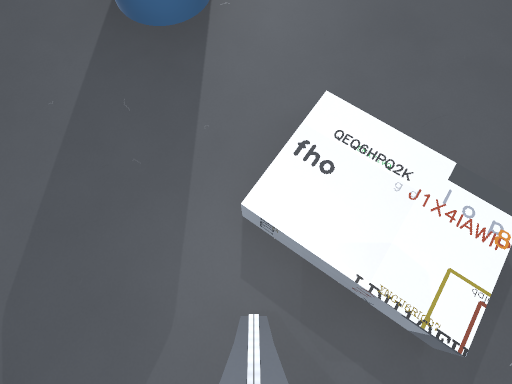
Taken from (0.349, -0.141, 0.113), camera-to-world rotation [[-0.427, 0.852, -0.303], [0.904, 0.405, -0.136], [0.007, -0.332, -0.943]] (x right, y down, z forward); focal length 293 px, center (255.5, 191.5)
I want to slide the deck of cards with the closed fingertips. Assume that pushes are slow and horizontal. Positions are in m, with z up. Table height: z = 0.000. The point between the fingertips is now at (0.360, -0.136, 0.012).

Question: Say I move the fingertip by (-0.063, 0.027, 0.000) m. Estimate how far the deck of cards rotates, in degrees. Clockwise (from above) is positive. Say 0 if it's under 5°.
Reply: 0
